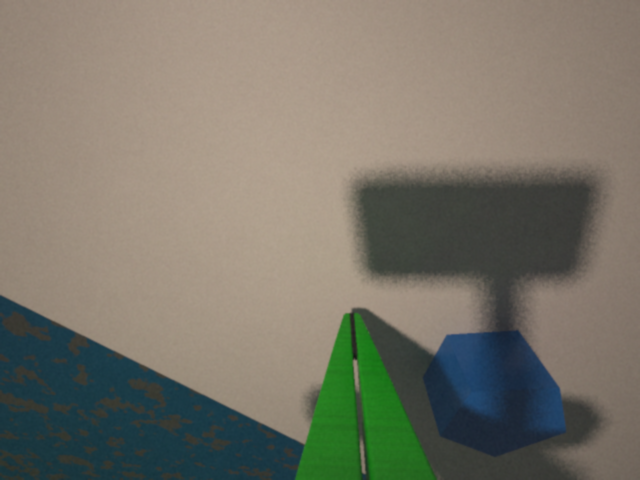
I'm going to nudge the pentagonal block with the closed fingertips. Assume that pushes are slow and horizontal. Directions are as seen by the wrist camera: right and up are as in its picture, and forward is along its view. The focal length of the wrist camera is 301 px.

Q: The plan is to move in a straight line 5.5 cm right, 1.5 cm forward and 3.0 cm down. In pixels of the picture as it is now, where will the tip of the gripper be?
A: (466, 372)

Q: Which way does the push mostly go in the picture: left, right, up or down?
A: right

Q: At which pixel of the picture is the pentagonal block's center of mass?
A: (489, 390)

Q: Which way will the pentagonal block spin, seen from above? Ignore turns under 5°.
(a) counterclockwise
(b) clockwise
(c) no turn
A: c

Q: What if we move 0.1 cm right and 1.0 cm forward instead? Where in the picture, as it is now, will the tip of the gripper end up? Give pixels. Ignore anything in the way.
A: (351, 310)
